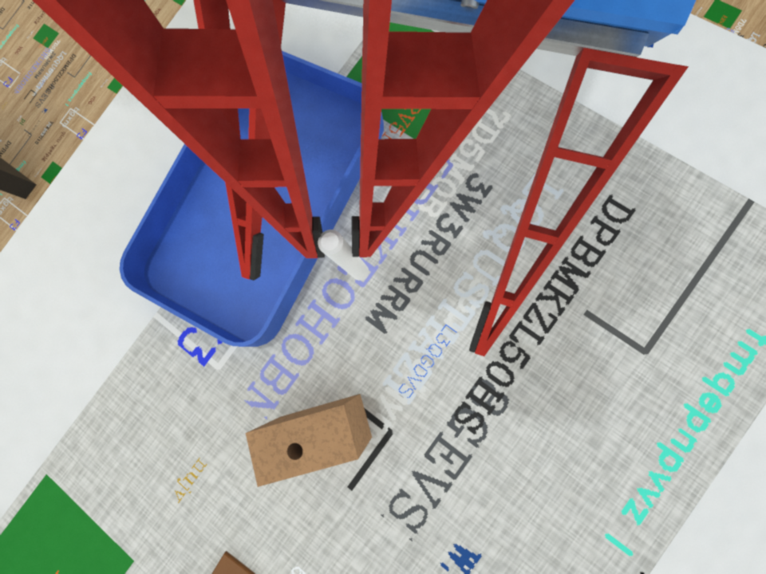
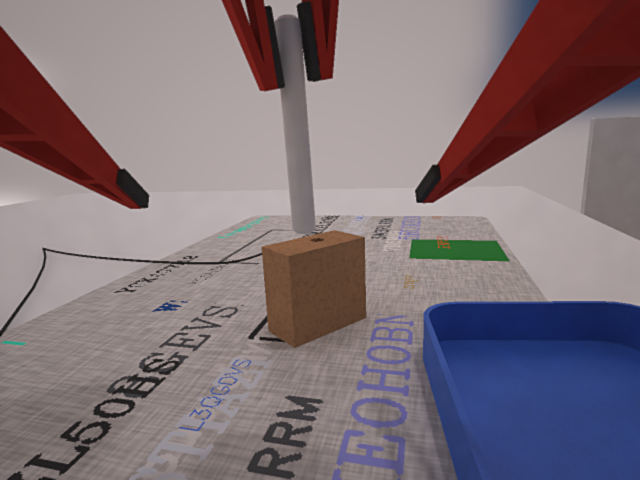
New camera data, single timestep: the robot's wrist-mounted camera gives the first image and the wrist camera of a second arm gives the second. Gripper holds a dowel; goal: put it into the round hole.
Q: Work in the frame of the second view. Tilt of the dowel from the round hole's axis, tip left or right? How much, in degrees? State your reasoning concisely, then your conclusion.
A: Tip at (304, 232)
50 mm back along its center line: (291, 70)
If it were straight, that would be at (295, 69)
The difference has a component of 4.3 px left
At about 3.33 px/mm, that's 4.3 / 3.33 = 1.3 mm
Its tail end leans asin(1.3 / 50) = 1° that way, so its tip points right
Answer: Right, 1 deg

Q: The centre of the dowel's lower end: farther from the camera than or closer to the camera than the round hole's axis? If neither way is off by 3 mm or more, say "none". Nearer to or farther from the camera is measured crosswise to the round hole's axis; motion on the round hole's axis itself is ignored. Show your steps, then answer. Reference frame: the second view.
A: The second view: tip at (304, 232), round hole at (317, 239)
The first view: tip at (360, 272), round hole at (294, 451)
Let g be the gap along the axis, d the offset away from the second view's camera, and s the offset to the right in the second view
s ≈ -5.2 mm
In the second view it looks 2.8 mm out along the axis: 0.97 g + 0.24 d = 2.8
In the first view it looks -65.6 mm out along the axis: 0.37 g + 0.79 d + 0.49 s = -65.6
Solving: g = 25.6 mm, d = -91.8 mm
Answer: Closer

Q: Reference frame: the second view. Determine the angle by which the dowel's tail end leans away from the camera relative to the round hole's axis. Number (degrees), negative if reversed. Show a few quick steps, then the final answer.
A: If it were straight, the dowel would be seen about 77° from end-on
It's seen about 78° from end-on
Its tail end leans 78 - 77 = 1° farther from the camera, so its tip points closer to the camera
Answer: 1
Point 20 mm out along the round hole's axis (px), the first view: (281, 462)
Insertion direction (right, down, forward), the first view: [0.12, 0.13, 0.98]
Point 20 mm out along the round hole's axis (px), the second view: (315, 205)
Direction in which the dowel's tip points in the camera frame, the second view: [0.07, 0.97, 0.21]
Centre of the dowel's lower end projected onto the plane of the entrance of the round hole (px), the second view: (308, 306)
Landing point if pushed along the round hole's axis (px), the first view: (368, 281)

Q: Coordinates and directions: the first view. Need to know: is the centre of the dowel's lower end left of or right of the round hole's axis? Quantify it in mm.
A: Right, 36.9 mm

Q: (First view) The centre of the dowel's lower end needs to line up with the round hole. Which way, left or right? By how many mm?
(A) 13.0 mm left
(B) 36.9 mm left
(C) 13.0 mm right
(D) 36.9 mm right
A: B
